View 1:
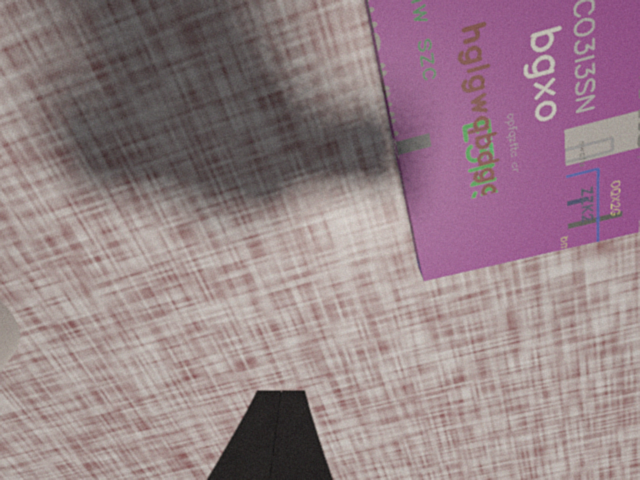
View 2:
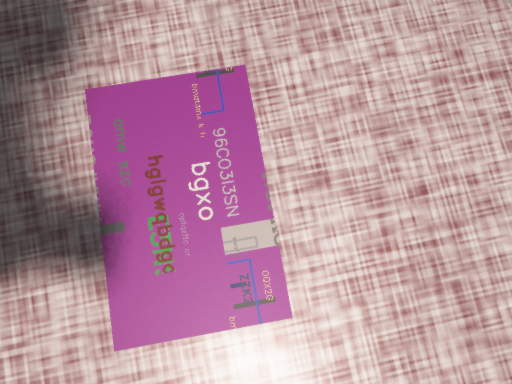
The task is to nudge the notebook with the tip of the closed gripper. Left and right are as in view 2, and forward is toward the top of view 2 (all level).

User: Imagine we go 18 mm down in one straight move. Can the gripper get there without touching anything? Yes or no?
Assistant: Yes
